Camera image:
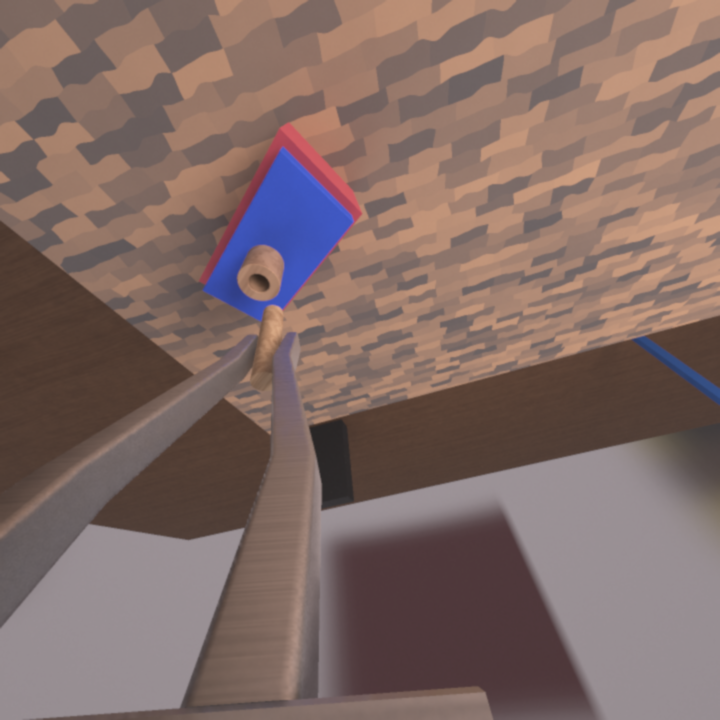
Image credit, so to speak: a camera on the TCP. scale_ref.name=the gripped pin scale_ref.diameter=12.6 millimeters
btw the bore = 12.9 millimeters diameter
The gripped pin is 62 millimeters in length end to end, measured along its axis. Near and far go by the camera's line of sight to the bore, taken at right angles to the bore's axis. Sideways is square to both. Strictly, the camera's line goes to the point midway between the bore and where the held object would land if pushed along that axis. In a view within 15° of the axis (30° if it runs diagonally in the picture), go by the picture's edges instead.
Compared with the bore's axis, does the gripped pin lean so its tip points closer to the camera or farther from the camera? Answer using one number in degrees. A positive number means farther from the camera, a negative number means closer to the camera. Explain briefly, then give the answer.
Tip at (273, 313)
50 mm back along its center line: (266, 364)
If it were straight, that would be at (261, 370)
The difference has a component of 6.7 px closer to the camera
At about 1.33 px/mm, that's 6.7 / 1.33 = 5.0 mm
Its back end leans asin(5.0 / 50) = 6° that way, so its tip points farther from the camera
Final answer: 6

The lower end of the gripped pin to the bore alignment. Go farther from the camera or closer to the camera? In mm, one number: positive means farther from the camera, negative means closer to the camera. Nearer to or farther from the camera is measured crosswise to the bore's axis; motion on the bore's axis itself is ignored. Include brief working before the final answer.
Tip at (273, 313), bore at (258, 283)
Gap along the axis ≈ 13.0 mm
Pushed straight in, it lands at (275, 302)
Its miss has a component of 12.9 px farther from the camera
Scale that way ≈ 1.28 px/mm
Offset = 12.9 / 1.28 = 10.1 mm
Final answer: -10.1

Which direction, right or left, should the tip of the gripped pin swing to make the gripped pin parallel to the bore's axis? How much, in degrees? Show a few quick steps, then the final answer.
Tip at (273, 313)
50 mm back along its center line: (266, 364)
If it were straight, that would be at (261, 370)
The difference has a component of 3.1 px right
At about 2.09 px/mm, that's 3.1 / 2.09 = 1.5 mm
Its back end leans asin(1.5 / 50) = 2° that way, so its tip points left
Final answer: 2° right

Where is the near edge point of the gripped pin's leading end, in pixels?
(275, 305)

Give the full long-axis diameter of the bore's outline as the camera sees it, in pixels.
22

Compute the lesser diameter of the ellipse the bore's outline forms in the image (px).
17

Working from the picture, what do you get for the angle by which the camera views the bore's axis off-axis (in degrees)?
31

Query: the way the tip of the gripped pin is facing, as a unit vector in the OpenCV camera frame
[-0.19, -0.65, 0.74]

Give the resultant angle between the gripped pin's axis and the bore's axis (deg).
6
